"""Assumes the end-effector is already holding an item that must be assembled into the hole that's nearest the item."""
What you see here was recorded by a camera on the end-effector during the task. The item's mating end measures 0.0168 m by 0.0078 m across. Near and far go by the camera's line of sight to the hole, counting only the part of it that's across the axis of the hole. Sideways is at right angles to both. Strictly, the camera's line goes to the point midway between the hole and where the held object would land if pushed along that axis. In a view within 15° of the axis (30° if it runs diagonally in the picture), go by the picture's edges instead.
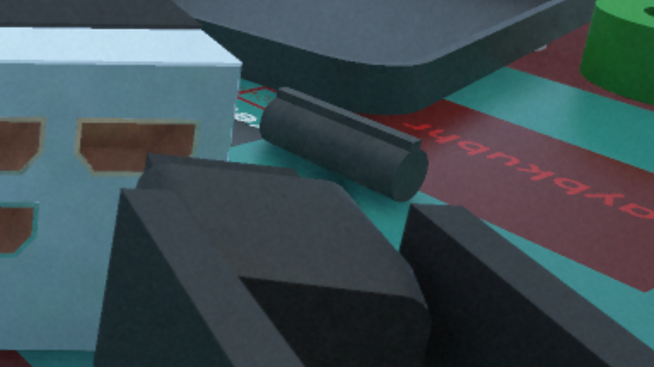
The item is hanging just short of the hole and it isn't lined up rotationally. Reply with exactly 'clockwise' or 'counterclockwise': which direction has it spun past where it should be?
clockwise
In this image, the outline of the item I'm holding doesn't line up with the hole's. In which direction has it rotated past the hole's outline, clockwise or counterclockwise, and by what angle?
Clockwise, 2°.
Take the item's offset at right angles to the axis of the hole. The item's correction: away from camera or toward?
Away from the camera.
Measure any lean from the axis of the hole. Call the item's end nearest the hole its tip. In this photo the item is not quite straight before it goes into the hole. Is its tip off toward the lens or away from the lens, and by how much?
Away from the lens, 5°
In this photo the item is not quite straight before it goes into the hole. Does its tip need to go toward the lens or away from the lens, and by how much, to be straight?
Toward the lens, 5°
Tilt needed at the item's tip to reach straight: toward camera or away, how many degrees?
Toward, 5°
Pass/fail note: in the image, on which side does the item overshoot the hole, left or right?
Right
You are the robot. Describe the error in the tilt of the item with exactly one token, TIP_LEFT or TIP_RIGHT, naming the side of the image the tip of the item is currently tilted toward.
TIP_RIGHT
